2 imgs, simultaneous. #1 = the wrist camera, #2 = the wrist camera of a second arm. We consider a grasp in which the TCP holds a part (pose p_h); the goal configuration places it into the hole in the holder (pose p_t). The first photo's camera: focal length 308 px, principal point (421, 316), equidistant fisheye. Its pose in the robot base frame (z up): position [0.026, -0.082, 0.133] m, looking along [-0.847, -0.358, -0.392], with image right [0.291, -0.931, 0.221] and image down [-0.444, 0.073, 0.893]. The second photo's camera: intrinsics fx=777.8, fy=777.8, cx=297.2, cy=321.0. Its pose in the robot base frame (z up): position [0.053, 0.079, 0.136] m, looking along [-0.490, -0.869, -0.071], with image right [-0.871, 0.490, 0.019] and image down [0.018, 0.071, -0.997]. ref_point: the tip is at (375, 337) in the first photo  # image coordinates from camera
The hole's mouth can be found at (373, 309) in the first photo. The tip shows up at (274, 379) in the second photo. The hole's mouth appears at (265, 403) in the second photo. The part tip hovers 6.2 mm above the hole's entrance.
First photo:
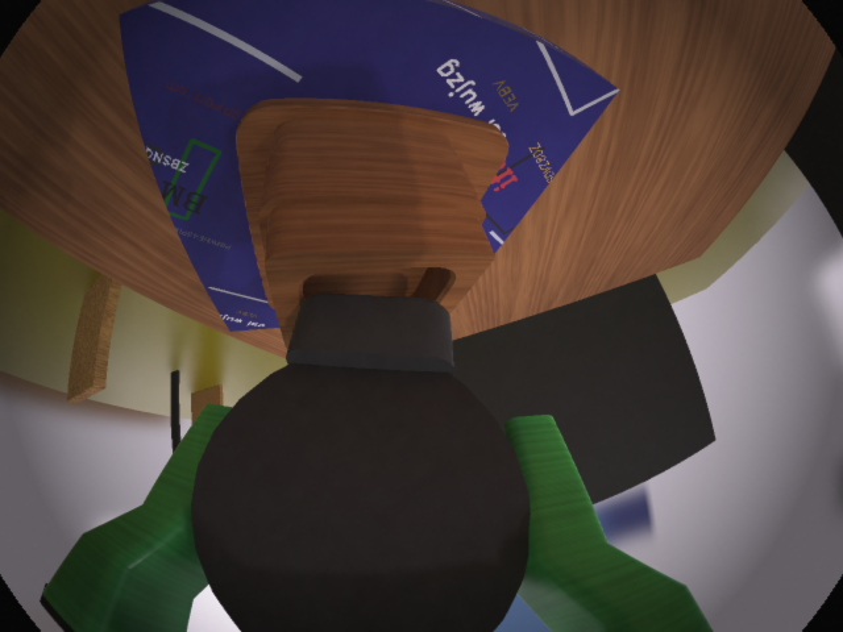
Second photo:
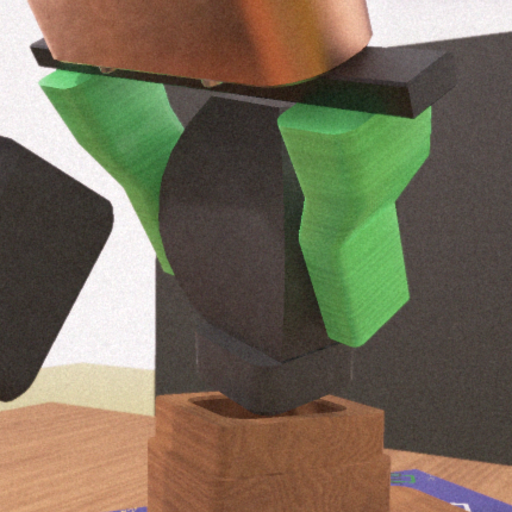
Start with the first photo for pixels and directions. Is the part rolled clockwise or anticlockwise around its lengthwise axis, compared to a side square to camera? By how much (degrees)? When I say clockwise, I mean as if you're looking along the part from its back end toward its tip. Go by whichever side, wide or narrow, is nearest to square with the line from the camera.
5° anticlockwise

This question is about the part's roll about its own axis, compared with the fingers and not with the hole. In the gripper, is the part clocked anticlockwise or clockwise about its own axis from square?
Clockwise

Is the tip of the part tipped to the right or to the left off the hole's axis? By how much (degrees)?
13° right

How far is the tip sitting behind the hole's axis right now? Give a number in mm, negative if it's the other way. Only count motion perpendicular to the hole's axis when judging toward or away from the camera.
2.4

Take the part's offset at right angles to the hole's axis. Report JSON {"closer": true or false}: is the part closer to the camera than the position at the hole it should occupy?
{"closer": false}

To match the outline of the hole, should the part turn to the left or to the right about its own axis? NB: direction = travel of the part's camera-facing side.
Right

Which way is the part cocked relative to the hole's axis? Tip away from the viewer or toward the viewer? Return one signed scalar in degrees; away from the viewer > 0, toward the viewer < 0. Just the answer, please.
13
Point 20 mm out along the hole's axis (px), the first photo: (388, 392)
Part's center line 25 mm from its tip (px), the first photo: (367, 442)
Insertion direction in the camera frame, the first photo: [-0.22, -0.89, 0.39]
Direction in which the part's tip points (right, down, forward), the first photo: [0.00, -0.79, 0.61]
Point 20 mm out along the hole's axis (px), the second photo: (267, 326)
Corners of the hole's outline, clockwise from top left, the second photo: (184, 398), (290, 390), (352, 409), (235, 420)
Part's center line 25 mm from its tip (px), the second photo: (274, 288)
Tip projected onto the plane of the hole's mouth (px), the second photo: (274, 402)
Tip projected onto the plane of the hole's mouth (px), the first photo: (371, 314)

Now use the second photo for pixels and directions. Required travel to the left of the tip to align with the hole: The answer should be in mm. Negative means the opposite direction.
2.1

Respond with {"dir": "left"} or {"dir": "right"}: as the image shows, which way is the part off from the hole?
{"dir": "right"}

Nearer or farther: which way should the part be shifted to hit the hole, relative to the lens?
Nearer
